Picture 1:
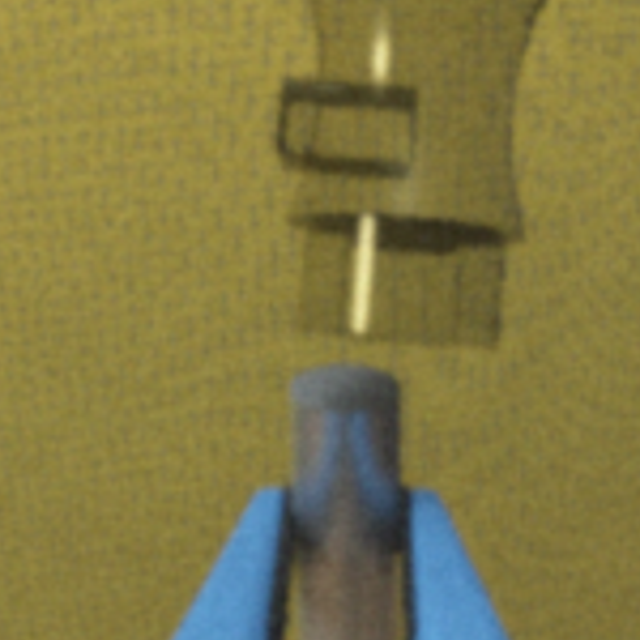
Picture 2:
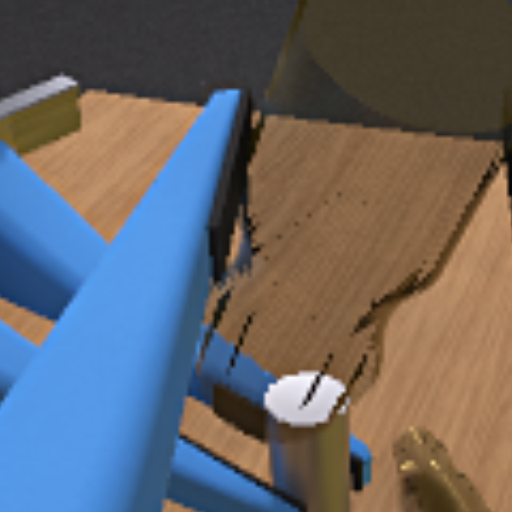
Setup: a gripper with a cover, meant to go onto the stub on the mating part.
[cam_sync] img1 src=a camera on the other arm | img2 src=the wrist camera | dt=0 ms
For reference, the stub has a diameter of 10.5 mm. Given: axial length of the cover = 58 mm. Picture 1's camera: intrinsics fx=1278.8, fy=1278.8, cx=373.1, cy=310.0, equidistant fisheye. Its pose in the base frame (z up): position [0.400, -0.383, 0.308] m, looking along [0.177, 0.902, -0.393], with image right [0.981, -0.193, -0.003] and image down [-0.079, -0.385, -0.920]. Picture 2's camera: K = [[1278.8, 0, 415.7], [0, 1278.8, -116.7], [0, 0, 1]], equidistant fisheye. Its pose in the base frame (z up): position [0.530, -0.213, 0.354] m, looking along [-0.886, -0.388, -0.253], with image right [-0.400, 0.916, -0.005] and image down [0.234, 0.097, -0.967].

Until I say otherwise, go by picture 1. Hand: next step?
Tilt the cover's back end 5° to the left and 25° toward the viewer, pivoting on its leading end. Move the cover 4.7 mm to the left and 1.4 mm away from the viewer. Then push it straight on.
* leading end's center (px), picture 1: (396, 340)
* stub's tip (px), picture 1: (345, 387)
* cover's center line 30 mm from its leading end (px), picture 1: (421, 21)
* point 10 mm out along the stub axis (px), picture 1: (344, 288)
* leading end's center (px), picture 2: (271, 378)
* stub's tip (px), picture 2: (306, 398)
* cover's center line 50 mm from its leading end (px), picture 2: (396, 100)
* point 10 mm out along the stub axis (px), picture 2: (303, 334)
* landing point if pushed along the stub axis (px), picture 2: (273, 412)
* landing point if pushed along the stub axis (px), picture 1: (396, 394)

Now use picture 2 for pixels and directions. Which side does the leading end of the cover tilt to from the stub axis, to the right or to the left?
left

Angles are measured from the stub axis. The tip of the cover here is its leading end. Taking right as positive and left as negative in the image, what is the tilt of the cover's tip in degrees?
-15°
